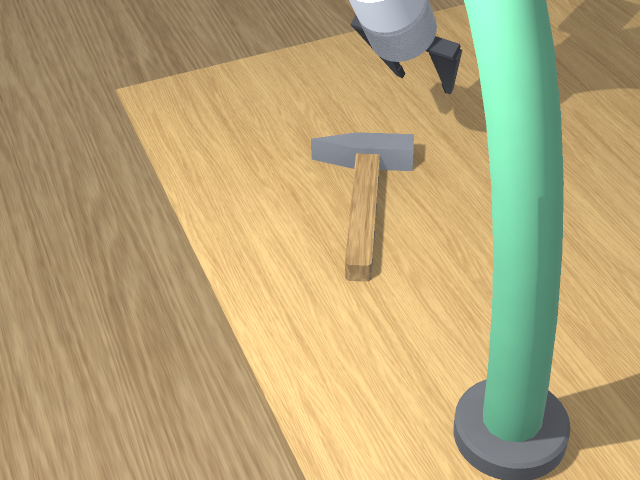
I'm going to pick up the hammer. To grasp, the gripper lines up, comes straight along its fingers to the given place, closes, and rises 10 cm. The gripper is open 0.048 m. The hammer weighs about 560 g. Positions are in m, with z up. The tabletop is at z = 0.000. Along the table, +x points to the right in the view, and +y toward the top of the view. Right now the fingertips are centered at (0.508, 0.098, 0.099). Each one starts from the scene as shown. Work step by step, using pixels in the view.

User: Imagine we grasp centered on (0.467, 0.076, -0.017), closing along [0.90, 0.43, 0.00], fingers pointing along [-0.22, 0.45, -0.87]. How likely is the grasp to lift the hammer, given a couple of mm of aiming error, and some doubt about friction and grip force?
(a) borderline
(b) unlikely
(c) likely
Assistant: Open fingertips: (362, 194) and (402, 181)
Their height above the table: -0.017 m
Way in: a finger hits the hammer at (373, 180).
Answer: b

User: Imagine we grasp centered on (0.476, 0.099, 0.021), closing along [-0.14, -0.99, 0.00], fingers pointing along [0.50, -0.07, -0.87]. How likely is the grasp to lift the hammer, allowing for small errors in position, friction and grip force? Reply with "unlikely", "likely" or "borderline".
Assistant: Open fingertips: (388, 160) and (392, 133)
Their height above the table: 0.021 m
Way in: clear.
The fingers overlap it by 0.010 m from their tips.
Width at the pads: 0.027 m
Once gripped, the pads press on it head-on.
Weight: about 560 g
Center of mass: (371, 156)
The pads can hold that.
Answer: likely

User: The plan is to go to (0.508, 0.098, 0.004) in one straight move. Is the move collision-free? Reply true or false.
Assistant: Path of the gripper's tip: (424, 83) to (420, 159)
Height above the table: 0.099 m to 0.004 m
After 0.070 m, a finger hits the hammer at (399, 134).
Answer: false
